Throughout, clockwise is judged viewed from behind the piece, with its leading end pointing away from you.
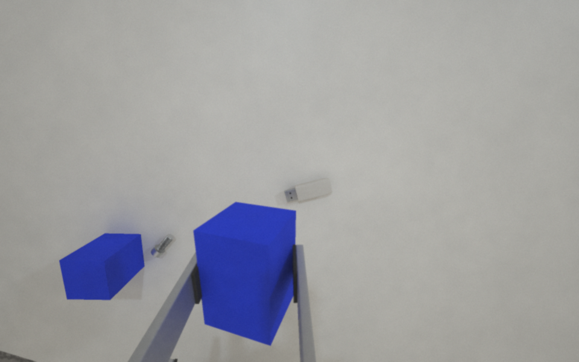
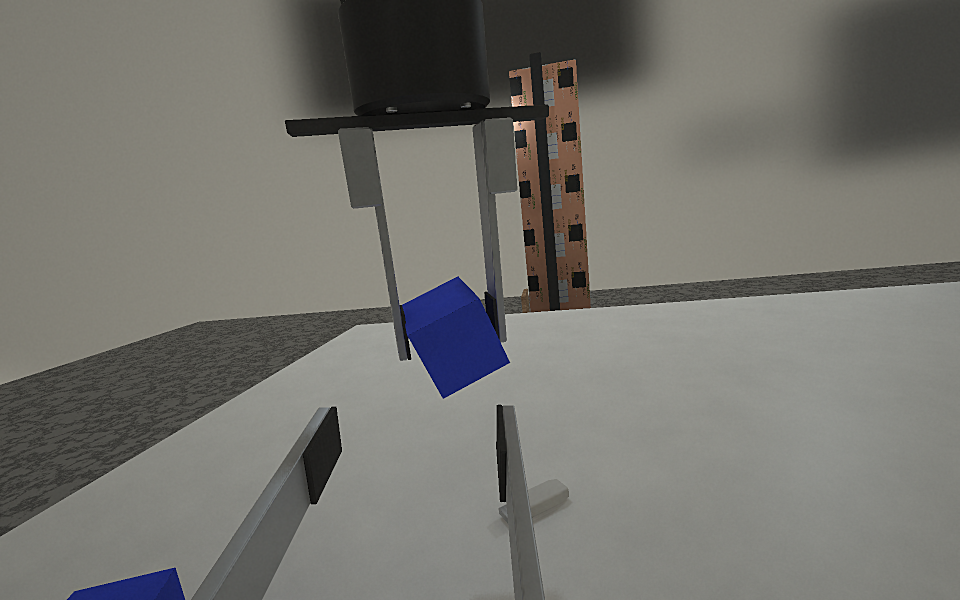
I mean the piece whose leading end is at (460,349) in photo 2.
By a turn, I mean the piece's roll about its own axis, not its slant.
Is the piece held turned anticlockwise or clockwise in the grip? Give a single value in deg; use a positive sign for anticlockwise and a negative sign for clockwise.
-19
